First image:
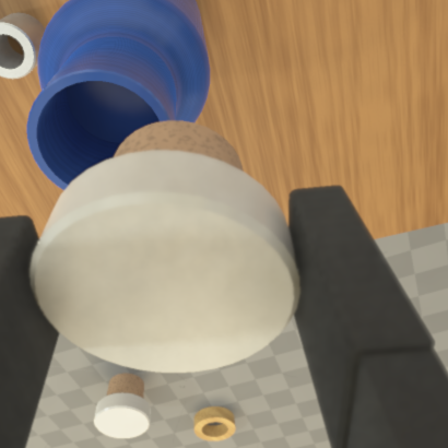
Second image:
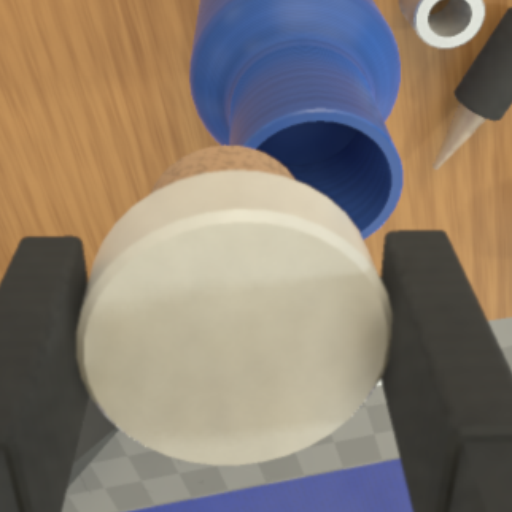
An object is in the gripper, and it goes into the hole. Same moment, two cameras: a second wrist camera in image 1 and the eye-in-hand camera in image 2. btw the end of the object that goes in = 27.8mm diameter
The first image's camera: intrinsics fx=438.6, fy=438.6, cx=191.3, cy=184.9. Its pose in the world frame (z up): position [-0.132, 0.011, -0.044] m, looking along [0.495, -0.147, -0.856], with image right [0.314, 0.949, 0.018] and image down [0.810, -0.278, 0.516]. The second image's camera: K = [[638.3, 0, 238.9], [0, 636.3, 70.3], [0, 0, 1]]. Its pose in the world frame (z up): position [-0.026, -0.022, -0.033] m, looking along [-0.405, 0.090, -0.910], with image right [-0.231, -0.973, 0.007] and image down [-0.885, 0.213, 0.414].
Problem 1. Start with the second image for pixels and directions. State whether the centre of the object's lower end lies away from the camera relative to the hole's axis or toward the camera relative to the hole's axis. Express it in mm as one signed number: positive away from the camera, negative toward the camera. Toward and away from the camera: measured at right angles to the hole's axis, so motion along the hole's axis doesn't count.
-4.9
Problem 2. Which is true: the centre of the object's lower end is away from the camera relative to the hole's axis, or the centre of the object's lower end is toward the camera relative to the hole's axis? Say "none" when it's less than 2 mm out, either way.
toward
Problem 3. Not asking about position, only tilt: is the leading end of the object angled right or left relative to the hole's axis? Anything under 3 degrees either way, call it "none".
left
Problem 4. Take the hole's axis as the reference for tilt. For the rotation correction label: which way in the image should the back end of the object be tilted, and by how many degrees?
Left, 4°
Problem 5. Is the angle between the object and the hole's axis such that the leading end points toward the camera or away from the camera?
away
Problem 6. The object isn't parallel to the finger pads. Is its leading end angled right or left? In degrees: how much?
left, 4 degrees
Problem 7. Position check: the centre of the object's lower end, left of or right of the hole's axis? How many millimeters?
left, 16.5 mm
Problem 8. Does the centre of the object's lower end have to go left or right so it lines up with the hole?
right
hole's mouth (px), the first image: [101, 142]
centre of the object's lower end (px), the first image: [177, 179]
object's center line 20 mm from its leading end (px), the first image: [169, 250]
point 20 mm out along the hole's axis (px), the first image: [84, 189]
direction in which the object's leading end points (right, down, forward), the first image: [0.04, -0.60, 0.80]
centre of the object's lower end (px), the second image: [225, 216]
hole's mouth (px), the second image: [316, 186]
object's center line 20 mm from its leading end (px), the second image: [232, 296]
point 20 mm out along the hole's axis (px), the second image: [330, 259]
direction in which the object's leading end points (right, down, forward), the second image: [-0.07, -0.33, 0.94]
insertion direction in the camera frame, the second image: [-0.01, -0.41, 0.91]
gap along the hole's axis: 13.4 mm
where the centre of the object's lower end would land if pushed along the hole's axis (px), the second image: [226, 172]
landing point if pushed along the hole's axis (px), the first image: [177, 149]
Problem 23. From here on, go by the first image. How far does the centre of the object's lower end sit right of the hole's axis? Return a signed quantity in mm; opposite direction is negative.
17.1
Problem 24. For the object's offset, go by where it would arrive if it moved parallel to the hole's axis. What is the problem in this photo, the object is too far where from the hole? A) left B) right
B
